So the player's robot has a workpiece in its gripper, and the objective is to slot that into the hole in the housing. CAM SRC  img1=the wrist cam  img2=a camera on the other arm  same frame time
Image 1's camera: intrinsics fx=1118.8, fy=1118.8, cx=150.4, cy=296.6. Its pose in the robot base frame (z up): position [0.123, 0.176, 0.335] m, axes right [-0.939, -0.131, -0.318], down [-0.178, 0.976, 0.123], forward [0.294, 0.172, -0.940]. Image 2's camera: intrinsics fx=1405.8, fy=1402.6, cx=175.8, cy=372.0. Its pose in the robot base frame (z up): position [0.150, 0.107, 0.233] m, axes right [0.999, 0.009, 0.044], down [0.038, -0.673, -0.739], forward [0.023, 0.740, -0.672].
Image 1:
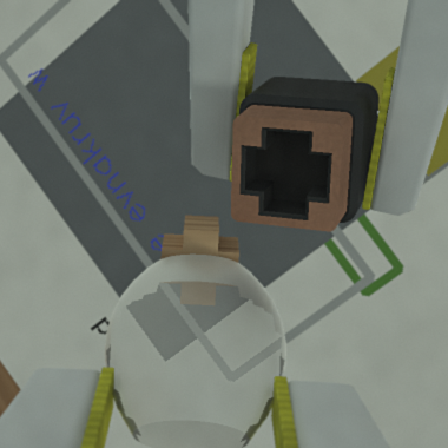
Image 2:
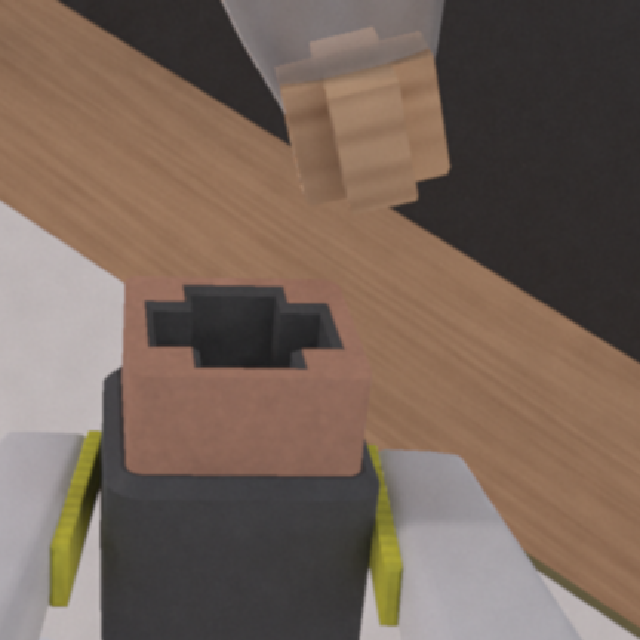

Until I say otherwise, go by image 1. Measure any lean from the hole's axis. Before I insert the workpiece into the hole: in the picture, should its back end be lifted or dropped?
Dropped
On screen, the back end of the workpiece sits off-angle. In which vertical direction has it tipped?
Up
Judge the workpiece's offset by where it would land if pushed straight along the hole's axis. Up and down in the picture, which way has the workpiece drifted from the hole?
Down
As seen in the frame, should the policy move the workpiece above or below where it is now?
Above
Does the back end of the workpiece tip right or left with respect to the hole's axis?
right
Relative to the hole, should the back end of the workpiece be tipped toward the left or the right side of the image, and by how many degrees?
Toward the left side, 17 degrees
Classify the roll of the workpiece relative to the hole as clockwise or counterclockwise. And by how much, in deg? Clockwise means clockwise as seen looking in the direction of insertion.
clockwise, 1 deg
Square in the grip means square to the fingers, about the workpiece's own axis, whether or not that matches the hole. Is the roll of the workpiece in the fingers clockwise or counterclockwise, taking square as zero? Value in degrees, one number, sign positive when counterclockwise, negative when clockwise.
0
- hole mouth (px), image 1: [285, 174]
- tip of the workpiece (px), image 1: [200, 250]
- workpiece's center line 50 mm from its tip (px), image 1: [194, 366]
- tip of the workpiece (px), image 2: [373, 176]
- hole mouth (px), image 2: [241, 324]
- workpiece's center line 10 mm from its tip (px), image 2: [351, 57]
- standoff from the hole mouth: 7.6 mm
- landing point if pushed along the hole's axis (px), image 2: [362, 267]
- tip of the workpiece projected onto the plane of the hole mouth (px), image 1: [214, 234]
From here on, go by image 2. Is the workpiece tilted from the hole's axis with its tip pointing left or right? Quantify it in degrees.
right, 15 deg
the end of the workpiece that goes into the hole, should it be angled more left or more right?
left
